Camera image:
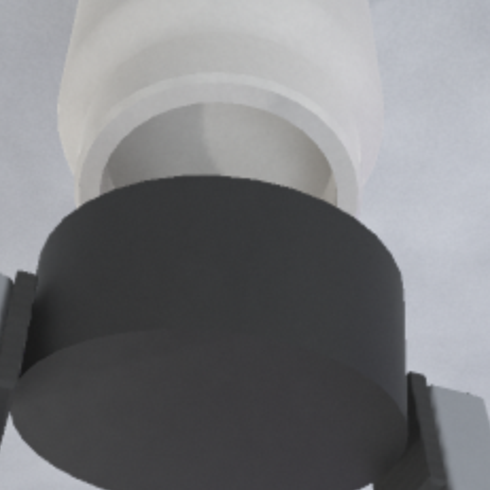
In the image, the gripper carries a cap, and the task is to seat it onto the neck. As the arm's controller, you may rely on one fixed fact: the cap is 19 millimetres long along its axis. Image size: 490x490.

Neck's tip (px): (218, 205)
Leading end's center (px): (219, 299)
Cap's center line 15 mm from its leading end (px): (210, 406)
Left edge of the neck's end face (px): (79, 201)
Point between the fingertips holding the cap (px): (216, 357)
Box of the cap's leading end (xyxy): [39, 174, 403, 388]
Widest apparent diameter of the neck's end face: 278 px
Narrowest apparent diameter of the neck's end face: 219 px
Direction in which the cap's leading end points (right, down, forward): [0.07, -0.88, 0.47]
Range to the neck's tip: 12.9 cm
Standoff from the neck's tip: 20 mm
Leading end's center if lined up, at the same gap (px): (214, 308)
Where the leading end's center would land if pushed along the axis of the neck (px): (222, 196)
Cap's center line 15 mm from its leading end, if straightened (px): (216, 395)
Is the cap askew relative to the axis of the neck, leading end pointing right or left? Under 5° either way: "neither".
neither
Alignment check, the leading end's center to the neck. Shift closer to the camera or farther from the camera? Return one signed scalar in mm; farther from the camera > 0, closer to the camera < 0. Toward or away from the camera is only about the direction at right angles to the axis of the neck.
2
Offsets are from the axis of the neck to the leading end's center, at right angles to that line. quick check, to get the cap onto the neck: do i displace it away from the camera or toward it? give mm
away from the camera, 2 mm
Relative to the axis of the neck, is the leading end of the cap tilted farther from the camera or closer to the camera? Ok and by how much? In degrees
Closer, 9°
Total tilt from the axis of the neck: 10°
